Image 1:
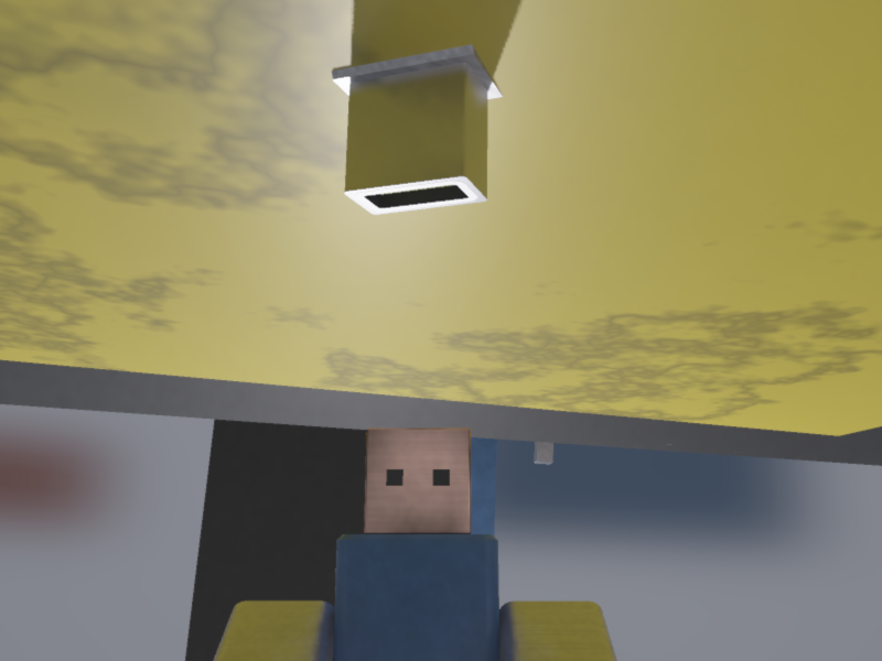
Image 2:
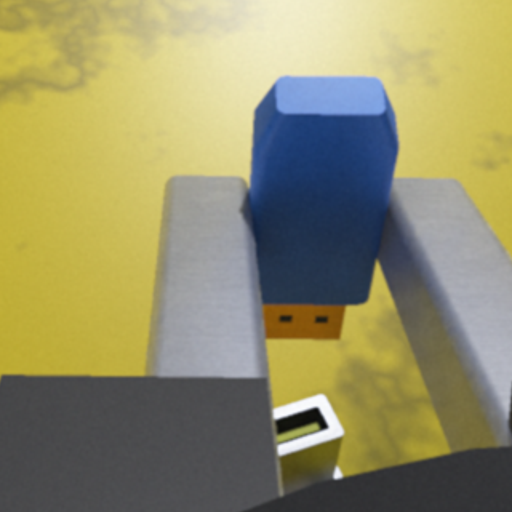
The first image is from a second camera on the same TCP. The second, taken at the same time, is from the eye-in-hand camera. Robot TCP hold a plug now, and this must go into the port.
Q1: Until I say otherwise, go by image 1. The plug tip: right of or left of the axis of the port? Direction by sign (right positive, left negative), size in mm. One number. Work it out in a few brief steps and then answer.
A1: Tip at (418, 430), port at (416, 196)
Gap along the axis ≈ 29.4 mm
Pushed straight in, it lands at (424, 194)
Its miss has a component of 8.4 px right
Scale that way ≈ 8.01 px/mm
Offset = 8.4 / 8.01 = 1.0 mm
So: 1.0
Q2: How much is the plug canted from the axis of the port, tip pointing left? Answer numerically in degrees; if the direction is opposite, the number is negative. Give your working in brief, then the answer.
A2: Tip at (418, 430)
20 mm back along its center line: (417, 609)
If it were straight, that would be at (414, 608)
The difference has a component of 3.1 px right
At about 8.95 px/mm, that's 3.1 / 8.95 = 0.3 mm
Its rear end leans asin(0.3 / 20) = 1° that way, so its tip points left
So: 1
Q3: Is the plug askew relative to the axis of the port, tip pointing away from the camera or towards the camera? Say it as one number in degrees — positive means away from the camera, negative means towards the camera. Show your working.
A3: Tip at (418, 430)
20 mm back along its center line: (417, 609)
If it were straight, that would be at (414, 608)
The difference has a component of 1.2 px towards the camera
At about 0.97 px/mm, that's 1.2 / 0.97 = 1.2 mm
Its rear end leans asin(1.2 / 20) = 3° that way, so its tip points away from the camera
So: 3
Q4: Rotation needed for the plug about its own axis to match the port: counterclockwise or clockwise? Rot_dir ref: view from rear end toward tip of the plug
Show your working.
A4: Across its tip, its midline runs from (367, 430) to (470, 430)
Matched to the port, that would run from (372, 433) to (467, 427)
So it's rolled about 21° clockwise
So: Counterclockwise
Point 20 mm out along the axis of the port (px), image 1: (412, 353)
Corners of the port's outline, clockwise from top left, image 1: (361, 195), (456, 183), (470, 197), (379, 208)
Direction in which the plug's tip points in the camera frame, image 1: [0.00, -0.96, 0.27]
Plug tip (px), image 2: (300, 327)
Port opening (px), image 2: (291, 427)
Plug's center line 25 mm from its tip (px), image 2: (313, 225)
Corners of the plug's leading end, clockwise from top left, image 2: (260, 315), (338, 316), (340, 340), (261, 339)
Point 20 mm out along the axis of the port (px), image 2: (301, 359)
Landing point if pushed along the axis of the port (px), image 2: (285, 432)
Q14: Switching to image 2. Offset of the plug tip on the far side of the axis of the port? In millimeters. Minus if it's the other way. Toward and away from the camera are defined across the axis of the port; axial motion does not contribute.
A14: -1.1
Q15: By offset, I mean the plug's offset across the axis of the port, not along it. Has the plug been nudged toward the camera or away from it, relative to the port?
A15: Toward it
